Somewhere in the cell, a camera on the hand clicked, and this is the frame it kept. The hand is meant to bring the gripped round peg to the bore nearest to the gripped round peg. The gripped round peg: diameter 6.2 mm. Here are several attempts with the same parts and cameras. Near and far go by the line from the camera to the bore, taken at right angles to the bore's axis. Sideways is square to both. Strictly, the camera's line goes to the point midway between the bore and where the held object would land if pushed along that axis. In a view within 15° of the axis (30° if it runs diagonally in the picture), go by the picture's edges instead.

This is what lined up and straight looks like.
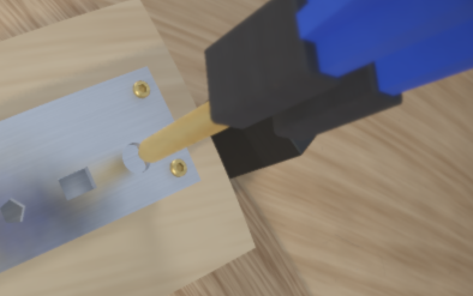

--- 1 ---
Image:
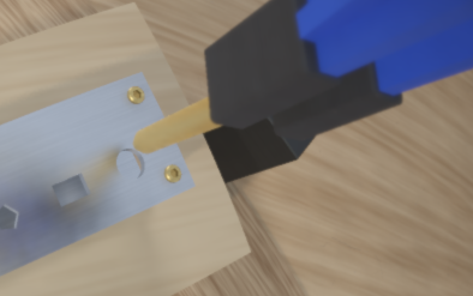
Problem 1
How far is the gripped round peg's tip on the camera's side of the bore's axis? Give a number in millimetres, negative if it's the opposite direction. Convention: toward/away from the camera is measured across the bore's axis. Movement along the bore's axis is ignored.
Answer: -2

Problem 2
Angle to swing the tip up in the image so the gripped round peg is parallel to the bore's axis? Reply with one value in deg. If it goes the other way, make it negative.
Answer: -3

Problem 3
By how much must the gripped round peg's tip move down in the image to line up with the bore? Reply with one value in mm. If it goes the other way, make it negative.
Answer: 3

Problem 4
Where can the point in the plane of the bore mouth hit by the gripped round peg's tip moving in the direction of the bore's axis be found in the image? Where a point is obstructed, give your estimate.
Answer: (130, 149)

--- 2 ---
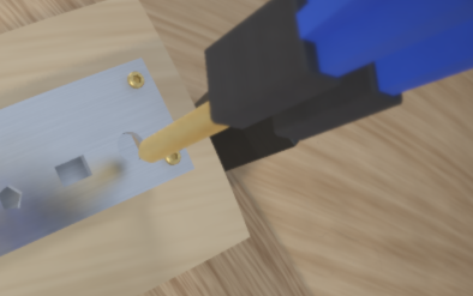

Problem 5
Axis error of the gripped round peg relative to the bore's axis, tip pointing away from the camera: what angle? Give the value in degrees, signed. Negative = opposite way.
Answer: 0

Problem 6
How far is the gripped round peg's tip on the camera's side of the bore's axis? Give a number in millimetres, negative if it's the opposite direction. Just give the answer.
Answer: 2

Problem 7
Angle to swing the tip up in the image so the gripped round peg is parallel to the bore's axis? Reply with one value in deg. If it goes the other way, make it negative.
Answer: 0

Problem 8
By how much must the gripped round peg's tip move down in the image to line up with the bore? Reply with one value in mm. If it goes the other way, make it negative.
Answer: -3

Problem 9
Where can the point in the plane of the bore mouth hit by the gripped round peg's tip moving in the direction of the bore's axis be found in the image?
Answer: (131, 160)

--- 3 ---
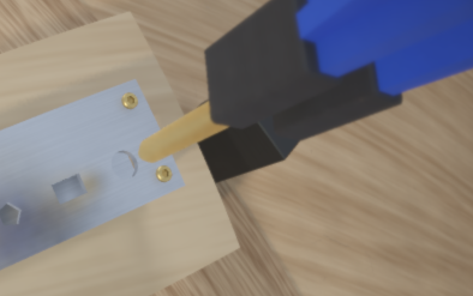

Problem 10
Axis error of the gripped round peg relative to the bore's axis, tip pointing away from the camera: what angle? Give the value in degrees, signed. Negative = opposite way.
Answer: 0

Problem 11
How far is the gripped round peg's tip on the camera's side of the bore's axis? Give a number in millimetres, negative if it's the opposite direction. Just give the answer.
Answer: 2

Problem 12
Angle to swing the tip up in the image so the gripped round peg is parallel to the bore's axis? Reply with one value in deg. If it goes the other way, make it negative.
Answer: 0

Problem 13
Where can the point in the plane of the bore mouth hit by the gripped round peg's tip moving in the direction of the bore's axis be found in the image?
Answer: (119, 167)

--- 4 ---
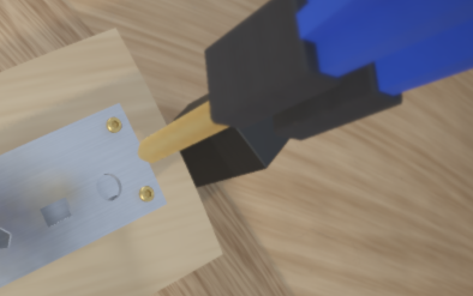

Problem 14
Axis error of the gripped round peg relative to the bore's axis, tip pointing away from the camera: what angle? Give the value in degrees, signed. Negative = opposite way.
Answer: -1

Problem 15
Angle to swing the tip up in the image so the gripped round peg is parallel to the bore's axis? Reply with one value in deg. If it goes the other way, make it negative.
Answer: 2

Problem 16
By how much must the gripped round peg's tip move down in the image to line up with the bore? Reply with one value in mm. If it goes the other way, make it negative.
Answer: 5

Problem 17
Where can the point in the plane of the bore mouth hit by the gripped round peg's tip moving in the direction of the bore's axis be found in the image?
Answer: (103, 172)
